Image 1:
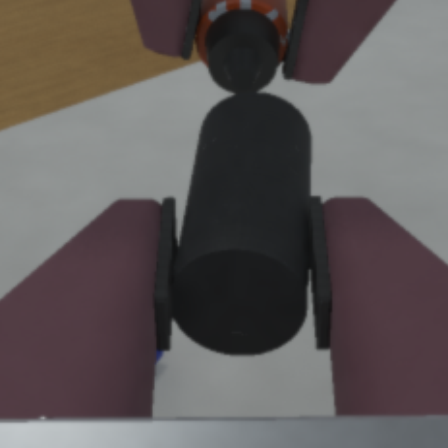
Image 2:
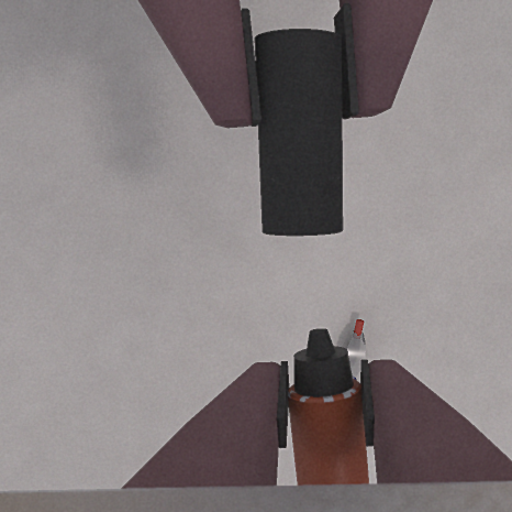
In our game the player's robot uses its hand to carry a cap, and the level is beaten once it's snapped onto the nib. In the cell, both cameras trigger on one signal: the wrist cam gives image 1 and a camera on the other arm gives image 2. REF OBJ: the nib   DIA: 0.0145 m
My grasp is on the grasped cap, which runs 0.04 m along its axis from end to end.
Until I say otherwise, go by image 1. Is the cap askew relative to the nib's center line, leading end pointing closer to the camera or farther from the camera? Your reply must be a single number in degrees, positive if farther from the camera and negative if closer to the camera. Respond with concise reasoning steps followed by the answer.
If it were straight, the cap would be seen about 34° from end-on
It's seen about 33° from end-on
Its rear end leans 34 - 33 = 1° closer to the camera, so its leading end points farther from the camera
Answer: 1
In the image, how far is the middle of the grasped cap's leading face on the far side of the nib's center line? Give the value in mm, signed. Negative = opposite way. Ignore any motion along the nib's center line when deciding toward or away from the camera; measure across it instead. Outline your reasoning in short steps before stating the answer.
Image 1: leading end at (255, 139), nib at (242, 79)
Image 2: leading end at (302, 231), nib at (318, 330)
Let g be the gap along the axis, d the offset away from image 1's camera, and s the offset to the right in image 1
s ≈ 2.0 mm
In image 1 it looks 9.5 mm out along the axis: 0.51 g + 0.86 d - 0.01 s = 9.5
In image 2 it looks 22.1 mm out along the axis: 0.97 g + 0.24 d - 0.04 s = 22.1
Solving: g = 23.6 mm, d = -2.9 mm
Answer: -2.9
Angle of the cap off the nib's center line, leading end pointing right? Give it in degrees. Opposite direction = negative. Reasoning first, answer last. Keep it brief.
Leading end at (255, 139)
30 mm back along its center line: (243, 257)
If it were straight, that would be at (259, 262)
The difference has a component of 15.9 px left
At about 7.31 px/mm, that's 15.9 / 7.31 = 2.2 mm
Its rear end leans asin(2.2 / 30) = 4° that way, so its leading end points right
Answer: 4
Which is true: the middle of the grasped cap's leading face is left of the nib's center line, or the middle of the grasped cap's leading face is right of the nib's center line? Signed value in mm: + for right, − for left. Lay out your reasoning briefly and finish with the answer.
Leading end at (255, 139), nib at (242, 79)
Gap along the axis ≈ 23.6 mm
Pushed straight on, it lands at (253, 65)
Its miss has a component of 10.9 px right
Scale that way ≈ 5.57 px/mm
Offset = 10.9 / 5.57 = 2.0 mm
Answer: 2.0
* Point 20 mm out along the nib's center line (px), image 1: (243, 142)
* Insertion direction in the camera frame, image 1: [-0.01, -0.55, 0.84]
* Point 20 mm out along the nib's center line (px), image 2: (310, 246)
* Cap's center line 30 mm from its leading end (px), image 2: (299, 87)
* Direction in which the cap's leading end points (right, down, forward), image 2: [0.02, 0.97, 0.25]
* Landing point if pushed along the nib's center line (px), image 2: (312, 334)
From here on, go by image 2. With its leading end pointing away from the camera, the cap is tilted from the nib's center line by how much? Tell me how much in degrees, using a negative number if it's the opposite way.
1
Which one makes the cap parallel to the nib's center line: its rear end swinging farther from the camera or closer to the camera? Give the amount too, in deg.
Farther, 1°
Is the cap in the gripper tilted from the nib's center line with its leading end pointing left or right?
Left
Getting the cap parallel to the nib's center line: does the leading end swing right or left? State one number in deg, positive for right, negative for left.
4
